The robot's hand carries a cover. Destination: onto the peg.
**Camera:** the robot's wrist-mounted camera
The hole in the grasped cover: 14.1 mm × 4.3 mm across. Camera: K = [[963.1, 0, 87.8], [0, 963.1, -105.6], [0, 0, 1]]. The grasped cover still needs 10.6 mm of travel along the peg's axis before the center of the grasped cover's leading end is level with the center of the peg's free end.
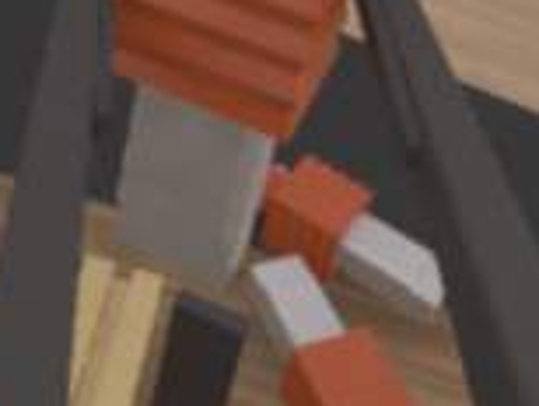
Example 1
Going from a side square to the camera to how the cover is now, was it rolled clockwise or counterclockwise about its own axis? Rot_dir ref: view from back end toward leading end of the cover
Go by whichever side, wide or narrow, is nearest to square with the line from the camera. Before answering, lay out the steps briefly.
Across its leading end, its midline runs from (125, 216) to (235, 269)
Square to the camera, that would run from (120, 225) to (238, 259)
So it's rolled about 14° clockwise
Answer: Clockwise
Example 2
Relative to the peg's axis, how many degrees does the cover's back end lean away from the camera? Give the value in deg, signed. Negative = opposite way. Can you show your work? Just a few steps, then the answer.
Leading end at (179, 242)
50 mm back along its center line: (232, 8)
If it were straight, that would be at (228, 13)
The difference has a component of 6.8 px away from the camera
At about 3.32 px/mm, that's 6.8 / 3.32 = 2.0 mm
Its back end leans asin(2.0 / 50) = 2° that way, so its leading end points towards the camera
Answer: 2
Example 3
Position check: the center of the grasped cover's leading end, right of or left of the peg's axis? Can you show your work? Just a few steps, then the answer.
Leading end at (179, 242), peg at (211, 310)
Gap along the axis ≈ 10.6 mm
Pushed straight on, it lands at (170, 283)
Its miss has a component of 46.8 px left
Scale that way ≈ 5.53 px/mm
Offset = 46.8 / 5.53 = 8.5 mm
Answer: Left
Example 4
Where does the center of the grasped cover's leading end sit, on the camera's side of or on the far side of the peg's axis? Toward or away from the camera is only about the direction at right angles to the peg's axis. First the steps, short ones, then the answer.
Leading end at (179, 242), peg at (211, 310)
Gap along the axis ≈ 10.6 mm
Pushed straight on, it lands at (170, 283)
Its miss has a component of 14.3 px away from the camera
Scale that way ≈ 4.28 px/mm
Offset = 14.3 / 4.28 = 3.3 mm
Answer: Far side
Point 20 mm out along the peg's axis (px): (231, 230)
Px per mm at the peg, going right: 5.6
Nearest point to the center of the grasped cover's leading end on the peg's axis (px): (222, 269)
